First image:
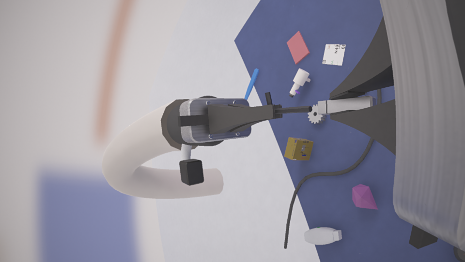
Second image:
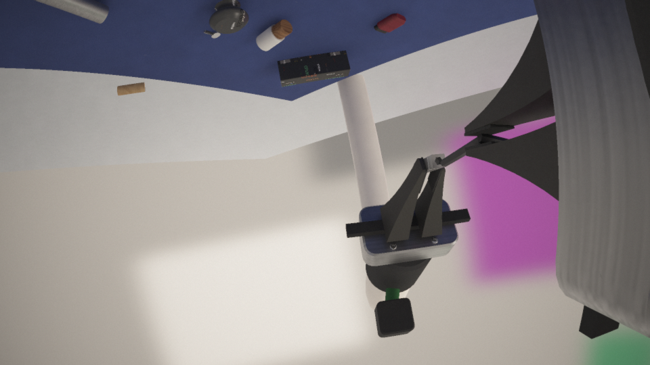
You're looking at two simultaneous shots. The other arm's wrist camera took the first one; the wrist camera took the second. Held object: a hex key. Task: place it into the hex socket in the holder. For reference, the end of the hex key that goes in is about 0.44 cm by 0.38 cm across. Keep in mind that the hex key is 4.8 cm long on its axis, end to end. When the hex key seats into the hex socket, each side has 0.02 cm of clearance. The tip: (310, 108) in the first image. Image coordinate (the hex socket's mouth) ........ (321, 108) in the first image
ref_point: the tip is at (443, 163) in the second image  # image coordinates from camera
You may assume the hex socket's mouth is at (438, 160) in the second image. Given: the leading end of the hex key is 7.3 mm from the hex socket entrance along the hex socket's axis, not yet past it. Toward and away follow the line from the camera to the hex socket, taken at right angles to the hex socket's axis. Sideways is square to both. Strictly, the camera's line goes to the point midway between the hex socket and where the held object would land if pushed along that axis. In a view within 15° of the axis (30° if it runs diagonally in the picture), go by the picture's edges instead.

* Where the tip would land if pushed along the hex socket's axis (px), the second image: (439, 164)
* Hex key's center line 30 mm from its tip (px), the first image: (282, 110)
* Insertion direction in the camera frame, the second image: [-0.01, 0.07, 1.00]
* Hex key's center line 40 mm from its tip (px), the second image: (478, 142)

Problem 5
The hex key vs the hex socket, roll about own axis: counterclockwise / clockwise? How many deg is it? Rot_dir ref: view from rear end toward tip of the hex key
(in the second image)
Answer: Unclear from this view: probably between 24° clockwise and 9° counterclockwise. I'd look again from closer, or from another side.

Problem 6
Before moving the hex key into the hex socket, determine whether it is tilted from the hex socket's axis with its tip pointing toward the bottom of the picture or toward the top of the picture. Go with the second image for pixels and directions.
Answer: Down

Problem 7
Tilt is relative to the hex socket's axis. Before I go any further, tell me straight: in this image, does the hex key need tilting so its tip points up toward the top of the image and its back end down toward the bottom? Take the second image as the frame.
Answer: Yes
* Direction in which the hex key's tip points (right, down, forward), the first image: [0.43, 0.04, -0.90]
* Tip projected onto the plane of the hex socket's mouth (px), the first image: (319, 108)

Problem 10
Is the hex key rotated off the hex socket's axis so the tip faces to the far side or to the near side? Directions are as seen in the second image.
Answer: Near side
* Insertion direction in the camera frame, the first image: [0.51, 0.00, -0.86]
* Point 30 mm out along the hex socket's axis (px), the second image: (460, 151)

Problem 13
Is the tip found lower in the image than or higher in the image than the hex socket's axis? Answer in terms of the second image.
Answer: Lower

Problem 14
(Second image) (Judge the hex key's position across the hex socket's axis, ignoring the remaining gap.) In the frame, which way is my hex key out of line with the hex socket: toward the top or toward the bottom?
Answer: bottom
